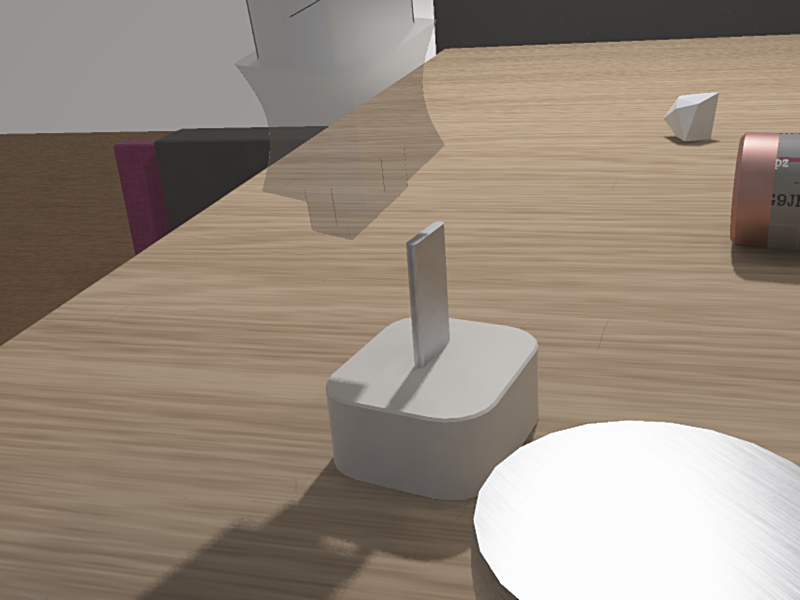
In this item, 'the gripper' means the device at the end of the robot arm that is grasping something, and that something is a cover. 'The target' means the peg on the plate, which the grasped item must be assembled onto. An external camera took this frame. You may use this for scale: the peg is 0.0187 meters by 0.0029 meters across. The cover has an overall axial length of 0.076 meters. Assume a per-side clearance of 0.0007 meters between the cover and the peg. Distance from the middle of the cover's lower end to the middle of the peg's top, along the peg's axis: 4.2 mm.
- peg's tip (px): (425, 232)
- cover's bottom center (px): (361, 208)
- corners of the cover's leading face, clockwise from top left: (310, 230), (369, 178), (409, 186), (352, 241)
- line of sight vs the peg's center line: 71 deg
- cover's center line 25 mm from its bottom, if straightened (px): (352, 113)
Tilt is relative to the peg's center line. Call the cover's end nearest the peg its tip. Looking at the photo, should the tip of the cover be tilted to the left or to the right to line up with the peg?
To the left.
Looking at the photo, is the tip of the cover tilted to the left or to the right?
To the right.
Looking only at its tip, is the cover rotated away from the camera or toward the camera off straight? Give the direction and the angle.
Away from the camera, 14°
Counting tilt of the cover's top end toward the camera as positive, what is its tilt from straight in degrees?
14°
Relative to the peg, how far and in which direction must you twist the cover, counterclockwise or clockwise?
Twist it 4° counterclockwise.
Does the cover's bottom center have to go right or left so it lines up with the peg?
right
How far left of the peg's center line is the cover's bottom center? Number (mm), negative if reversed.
+16
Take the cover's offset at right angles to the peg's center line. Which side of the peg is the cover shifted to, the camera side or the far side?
The far side, 12 mm.
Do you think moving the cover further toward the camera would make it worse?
No
